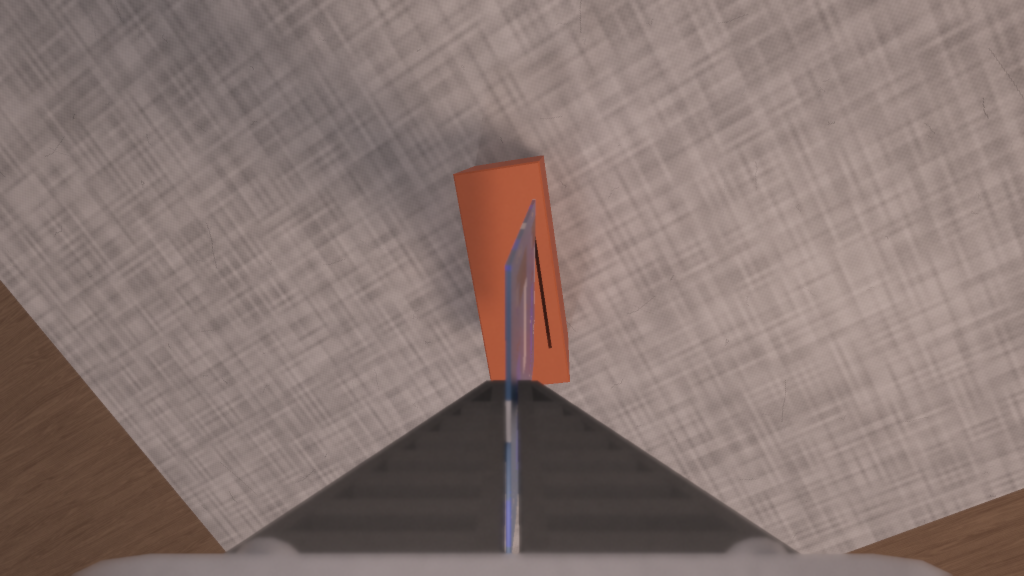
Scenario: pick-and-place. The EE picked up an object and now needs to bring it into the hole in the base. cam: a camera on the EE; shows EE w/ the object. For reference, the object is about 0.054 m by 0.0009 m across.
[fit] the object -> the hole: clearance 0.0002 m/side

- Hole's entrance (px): [540, 281]
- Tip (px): [533, 283]
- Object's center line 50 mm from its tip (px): [522, 342]
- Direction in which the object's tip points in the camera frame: [0.09, -0.28, 0.96]
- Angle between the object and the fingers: 5°
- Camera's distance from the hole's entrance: 20.0 cm
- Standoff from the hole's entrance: 0.0297 m
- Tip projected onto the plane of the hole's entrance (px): [537, 262]

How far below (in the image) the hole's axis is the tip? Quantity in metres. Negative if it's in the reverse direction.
-0.0074

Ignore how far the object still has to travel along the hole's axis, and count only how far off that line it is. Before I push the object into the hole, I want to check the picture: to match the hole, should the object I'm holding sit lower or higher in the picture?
lower

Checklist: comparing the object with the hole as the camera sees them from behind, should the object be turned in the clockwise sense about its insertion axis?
No

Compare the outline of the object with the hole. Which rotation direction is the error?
Clockwise

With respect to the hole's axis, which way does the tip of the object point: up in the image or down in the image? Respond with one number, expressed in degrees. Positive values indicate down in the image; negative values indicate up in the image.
0

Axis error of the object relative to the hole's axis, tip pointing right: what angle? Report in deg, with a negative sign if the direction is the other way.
0
